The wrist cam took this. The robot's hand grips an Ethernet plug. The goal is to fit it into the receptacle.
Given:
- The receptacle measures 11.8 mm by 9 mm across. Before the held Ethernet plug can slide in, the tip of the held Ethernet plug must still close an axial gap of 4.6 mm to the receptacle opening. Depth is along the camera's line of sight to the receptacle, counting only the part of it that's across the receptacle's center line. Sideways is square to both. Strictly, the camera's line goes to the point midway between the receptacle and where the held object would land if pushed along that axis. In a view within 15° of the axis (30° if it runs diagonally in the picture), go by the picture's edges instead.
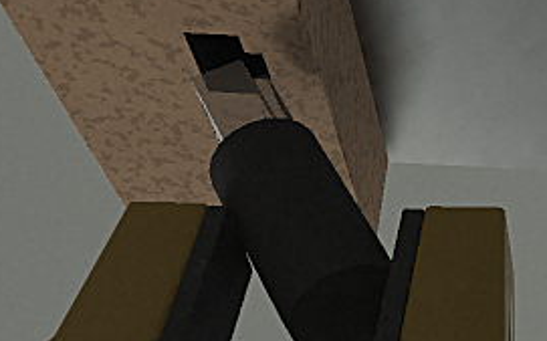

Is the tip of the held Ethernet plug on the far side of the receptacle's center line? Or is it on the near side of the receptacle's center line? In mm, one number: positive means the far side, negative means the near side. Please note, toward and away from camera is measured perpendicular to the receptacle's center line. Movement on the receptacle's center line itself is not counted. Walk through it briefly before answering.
Leading end at (230, 103), receptacle at (223, 64)
Gap along the axis ≈ 4.6 mm
Pushed straight in, it lands at (237, 74)
Its miss has a component of 6.4 px to the far side
Scale that way ≈ 4.56 px/mm
Offset = 6.4 / 4.56 = 1.4 mm
So: +1.4
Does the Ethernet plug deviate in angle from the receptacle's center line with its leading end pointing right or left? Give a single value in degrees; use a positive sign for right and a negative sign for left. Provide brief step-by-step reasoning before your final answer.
Leading end at (230, 103)
30 mm back along its center line: (311, 246)
If it were straight, that would be at (183, 307)
The difference has a component of 107.8 px right
At about 9.1 px/mm, that's 107.8 / 9.1 = 11.8 mm
Its rear end leans asin(11.8 / 30) = 23° that way, so its leading end points left
So: -23
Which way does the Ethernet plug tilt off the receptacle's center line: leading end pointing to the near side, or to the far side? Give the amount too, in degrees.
26° to the far side
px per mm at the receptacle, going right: 8.4
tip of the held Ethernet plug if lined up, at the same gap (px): (216, 92)
